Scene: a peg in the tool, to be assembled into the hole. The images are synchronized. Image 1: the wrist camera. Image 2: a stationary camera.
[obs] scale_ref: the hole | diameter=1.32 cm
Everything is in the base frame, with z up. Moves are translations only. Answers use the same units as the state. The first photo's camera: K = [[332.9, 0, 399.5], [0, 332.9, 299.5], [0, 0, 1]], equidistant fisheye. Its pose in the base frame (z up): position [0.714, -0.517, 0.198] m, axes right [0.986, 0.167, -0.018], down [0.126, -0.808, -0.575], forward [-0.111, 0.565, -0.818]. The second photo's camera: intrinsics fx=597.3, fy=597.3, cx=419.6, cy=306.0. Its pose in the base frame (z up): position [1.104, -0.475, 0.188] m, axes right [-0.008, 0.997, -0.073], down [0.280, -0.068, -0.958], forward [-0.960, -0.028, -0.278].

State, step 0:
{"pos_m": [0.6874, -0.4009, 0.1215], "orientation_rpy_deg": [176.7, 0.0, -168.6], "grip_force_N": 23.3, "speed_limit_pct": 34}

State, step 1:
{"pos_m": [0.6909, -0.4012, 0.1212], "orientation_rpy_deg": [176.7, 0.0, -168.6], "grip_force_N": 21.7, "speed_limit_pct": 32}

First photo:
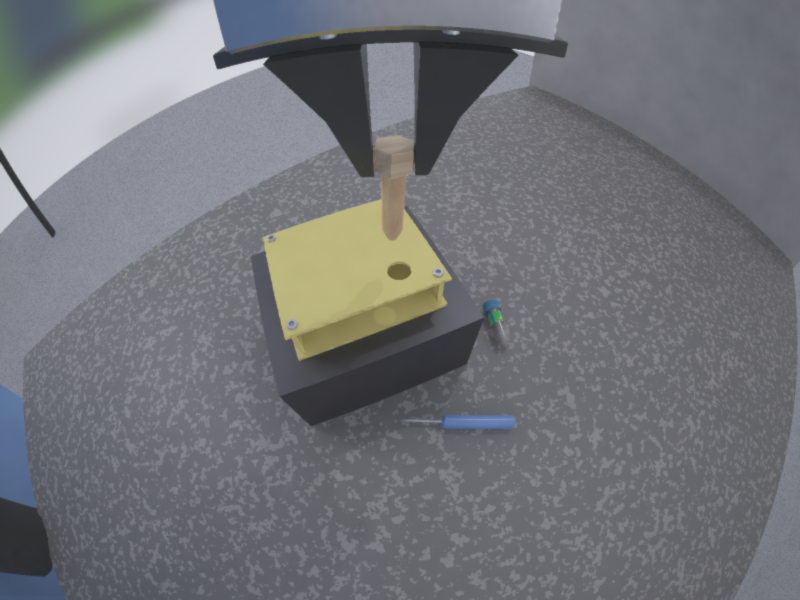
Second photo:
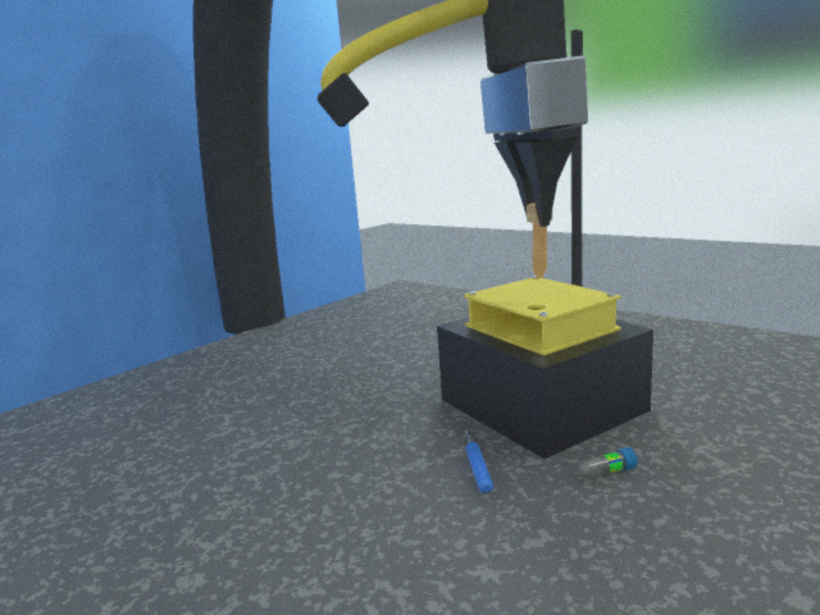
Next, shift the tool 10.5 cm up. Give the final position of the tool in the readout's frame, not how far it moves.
[0.6909, -0.4012, 0.2262]
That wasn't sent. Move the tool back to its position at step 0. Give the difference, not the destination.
[-0.0035, 0.0003, 0.0003]
